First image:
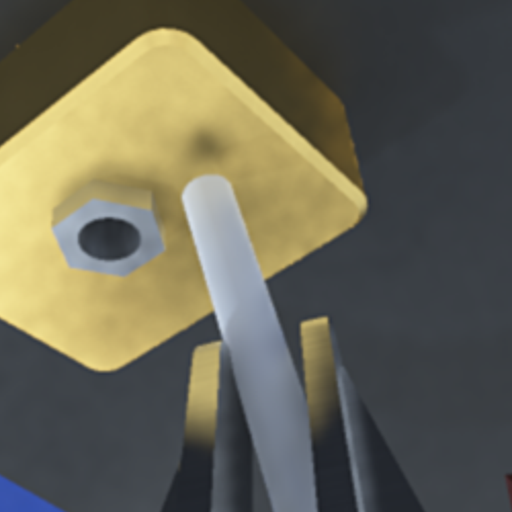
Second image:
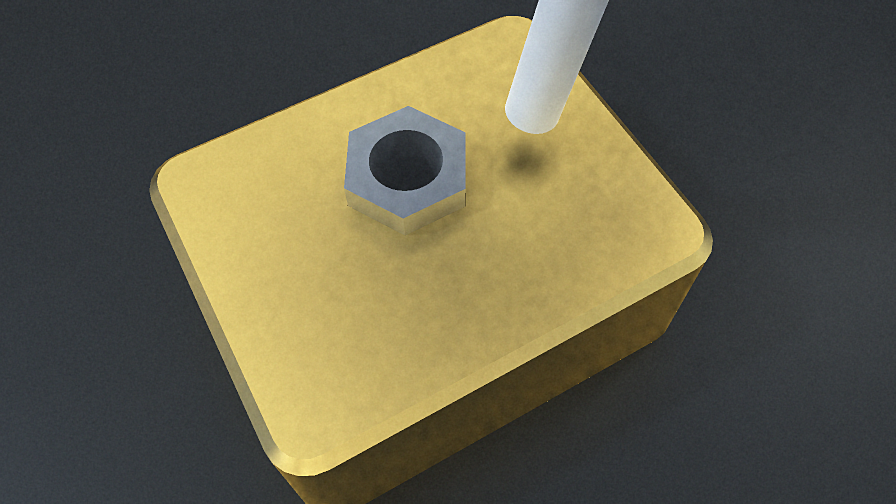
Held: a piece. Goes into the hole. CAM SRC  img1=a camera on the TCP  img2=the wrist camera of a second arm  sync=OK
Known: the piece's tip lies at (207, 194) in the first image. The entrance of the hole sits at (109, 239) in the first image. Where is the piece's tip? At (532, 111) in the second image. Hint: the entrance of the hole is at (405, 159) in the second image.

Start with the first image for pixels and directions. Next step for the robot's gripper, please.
Swing the piece's rear end 9° left and 3° away from the camera, pivoting on its tip. Move the piece 18 mm left and 12 mm away from the camera. Then push it straight in.
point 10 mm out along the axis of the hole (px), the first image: (109, 280)
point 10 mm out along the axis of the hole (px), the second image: (401, 119)
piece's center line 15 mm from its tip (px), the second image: (557, 44)
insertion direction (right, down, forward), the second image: [0.01, 0.48, 0.88]
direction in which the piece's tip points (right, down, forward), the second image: [-0.15, 0.49, 0.86]
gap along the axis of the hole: 2 mm
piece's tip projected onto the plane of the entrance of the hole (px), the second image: (531, 117)
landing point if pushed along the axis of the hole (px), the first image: (206, 188)
